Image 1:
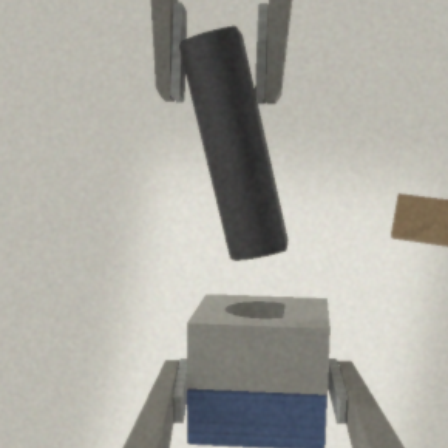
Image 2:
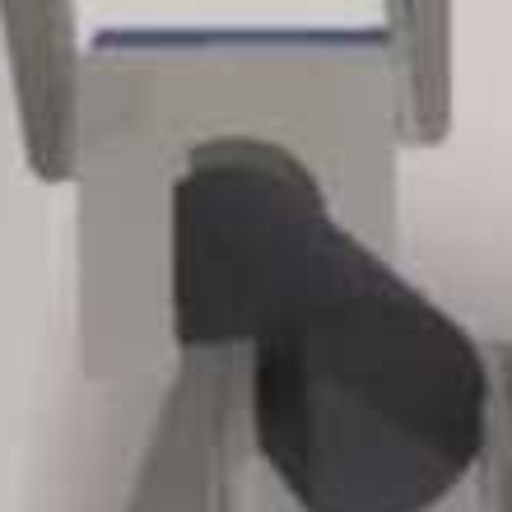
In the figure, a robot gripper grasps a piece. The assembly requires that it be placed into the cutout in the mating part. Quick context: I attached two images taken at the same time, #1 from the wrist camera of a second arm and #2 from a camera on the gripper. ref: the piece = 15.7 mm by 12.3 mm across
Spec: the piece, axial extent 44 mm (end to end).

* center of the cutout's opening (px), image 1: (262, 309)
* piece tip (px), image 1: (266, 250)
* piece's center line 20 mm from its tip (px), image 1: (245, 155)
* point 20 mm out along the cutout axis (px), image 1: (264, 214)
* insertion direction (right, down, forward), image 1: [-0.02, 0.98, 0.21]
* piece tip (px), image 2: (225, 257)
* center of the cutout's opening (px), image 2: (236, 225)
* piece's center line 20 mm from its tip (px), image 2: (284, 319)
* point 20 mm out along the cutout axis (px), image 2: (231, 283)
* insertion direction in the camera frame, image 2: [-0.06, -0.19, 0.98]
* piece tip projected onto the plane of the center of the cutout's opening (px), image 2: (229, 222)
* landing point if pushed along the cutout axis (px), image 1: (265, 310)
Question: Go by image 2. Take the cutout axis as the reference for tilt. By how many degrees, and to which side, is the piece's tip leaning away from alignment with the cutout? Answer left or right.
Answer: 14 degrees, left
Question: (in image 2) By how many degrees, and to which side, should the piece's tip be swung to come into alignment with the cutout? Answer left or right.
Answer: 14 degrees, right
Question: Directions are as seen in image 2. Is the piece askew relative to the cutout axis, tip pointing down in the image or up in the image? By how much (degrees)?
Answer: 0 deg
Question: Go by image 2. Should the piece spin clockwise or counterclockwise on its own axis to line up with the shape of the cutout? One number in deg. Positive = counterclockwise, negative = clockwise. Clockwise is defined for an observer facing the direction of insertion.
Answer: 0
